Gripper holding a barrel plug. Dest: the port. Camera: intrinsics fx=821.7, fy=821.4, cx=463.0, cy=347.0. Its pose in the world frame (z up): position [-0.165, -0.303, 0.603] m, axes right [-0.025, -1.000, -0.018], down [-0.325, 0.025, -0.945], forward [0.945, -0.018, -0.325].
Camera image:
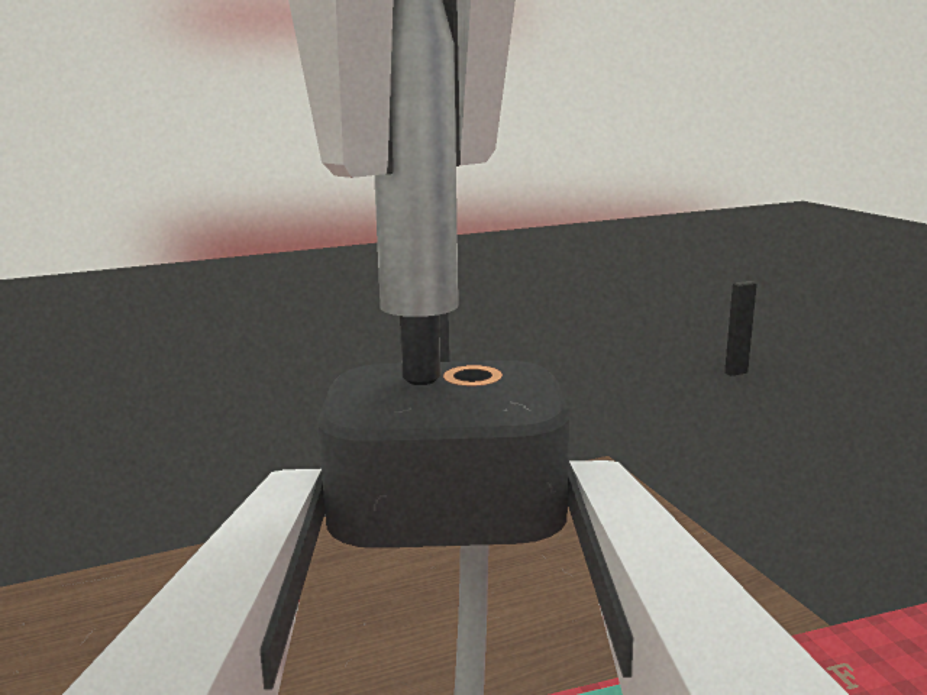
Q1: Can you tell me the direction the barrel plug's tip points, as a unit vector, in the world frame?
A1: [-0.02, 0.01, -1.00]

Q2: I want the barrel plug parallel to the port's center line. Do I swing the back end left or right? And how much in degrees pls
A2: 0°

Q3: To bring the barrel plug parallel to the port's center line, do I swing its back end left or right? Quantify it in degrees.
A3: 0°

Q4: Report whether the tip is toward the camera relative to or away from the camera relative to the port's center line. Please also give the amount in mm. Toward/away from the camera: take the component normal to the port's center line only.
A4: 2.0 mm toward

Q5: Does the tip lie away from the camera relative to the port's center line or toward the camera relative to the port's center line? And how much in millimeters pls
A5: 2.0 mm toward

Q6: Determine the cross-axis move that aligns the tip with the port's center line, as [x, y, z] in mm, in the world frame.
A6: [2.0, -7.4, 0.0]
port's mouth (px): [472, 375]
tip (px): [421, 380]
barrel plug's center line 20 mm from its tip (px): [417, 241]
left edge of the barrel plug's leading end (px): [408, 380]
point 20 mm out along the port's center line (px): [470, 238]
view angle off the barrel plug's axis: 70°
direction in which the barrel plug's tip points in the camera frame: [0.01, 0.95, 0.31]
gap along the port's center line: 0.2 mm
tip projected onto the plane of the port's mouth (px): [421, 381]
